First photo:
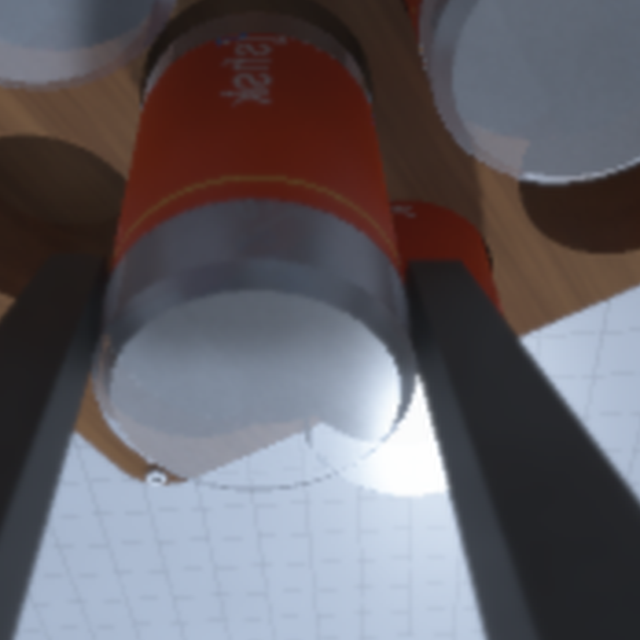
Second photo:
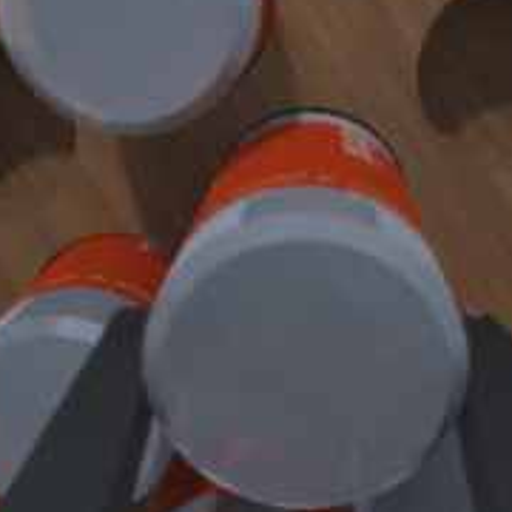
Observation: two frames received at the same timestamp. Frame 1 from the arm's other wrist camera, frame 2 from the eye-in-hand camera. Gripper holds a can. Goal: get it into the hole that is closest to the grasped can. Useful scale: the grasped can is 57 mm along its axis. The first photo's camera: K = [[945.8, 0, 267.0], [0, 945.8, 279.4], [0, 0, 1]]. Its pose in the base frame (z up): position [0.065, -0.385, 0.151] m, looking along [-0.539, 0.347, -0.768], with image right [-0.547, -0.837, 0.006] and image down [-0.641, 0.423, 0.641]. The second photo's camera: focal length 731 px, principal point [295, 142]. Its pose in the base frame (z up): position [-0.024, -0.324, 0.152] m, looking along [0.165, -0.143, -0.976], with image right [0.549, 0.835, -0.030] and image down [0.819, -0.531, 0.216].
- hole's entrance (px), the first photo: [256, 99]
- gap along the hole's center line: 3 mm
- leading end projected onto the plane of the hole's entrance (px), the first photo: [257, 103]
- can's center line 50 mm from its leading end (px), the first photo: [255, 351]
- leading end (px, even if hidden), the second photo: [309, 203]
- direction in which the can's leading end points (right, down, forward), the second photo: [0.03, -0.22, 0.98]
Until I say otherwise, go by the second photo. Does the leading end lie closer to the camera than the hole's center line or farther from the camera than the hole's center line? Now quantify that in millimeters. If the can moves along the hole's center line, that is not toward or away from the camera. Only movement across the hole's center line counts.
closer, 1 mm
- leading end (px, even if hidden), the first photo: [256, 112]
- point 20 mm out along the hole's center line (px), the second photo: [309, 242]
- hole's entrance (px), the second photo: [310, 202]
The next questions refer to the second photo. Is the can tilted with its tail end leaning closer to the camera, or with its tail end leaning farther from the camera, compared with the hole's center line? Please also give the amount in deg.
0 degrees
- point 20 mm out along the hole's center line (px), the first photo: [256, 175]
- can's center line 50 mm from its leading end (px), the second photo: [305, 343]
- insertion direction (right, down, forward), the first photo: [-0.01, -0.64, 0.77]
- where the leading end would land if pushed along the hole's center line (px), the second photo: [309, 198]
